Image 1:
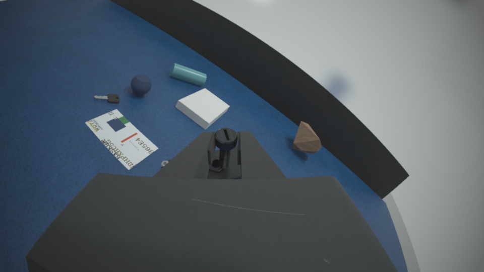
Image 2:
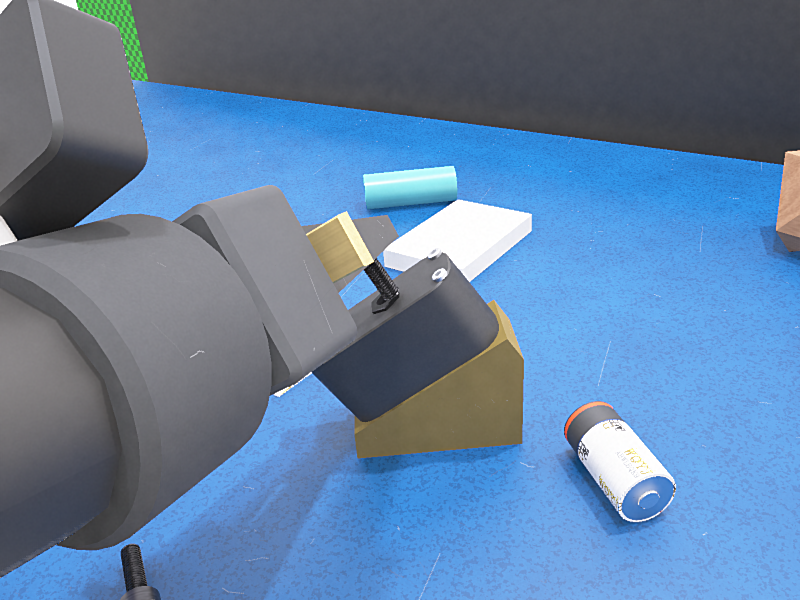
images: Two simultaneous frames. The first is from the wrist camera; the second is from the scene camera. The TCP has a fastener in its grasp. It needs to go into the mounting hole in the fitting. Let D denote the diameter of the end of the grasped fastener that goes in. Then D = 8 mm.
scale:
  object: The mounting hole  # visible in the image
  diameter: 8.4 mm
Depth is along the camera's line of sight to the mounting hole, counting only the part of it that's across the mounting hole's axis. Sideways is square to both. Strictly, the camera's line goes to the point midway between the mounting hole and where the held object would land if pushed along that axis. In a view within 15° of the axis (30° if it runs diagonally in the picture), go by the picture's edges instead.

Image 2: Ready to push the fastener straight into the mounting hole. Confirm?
No. Swing the fastener's tail end 5 degrees to the left and 3 degrees further from the camera, pivoting on its tip. Move the fastener 3.7 mm to the left and 5.9 mm further from the camera. Then guide it straight in.
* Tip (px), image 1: (223, 165)
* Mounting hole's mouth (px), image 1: (216, 163)
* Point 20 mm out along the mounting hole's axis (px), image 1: (214, 147)
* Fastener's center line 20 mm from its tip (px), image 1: (225, 149)
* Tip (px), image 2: (391, 294)
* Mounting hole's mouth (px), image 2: (383, 298)
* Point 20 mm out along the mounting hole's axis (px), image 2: (356, 266)
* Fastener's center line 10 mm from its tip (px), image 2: (379, 277)
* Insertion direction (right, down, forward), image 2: [0.59, 0.68, 0.43]
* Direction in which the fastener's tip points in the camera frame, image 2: [0.51, 0.72, 0.47]
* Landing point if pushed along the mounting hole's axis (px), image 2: (393, 297)
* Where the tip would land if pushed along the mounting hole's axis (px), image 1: (223, 166)
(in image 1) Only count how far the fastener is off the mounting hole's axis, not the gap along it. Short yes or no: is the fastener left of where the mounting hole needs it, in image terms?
No
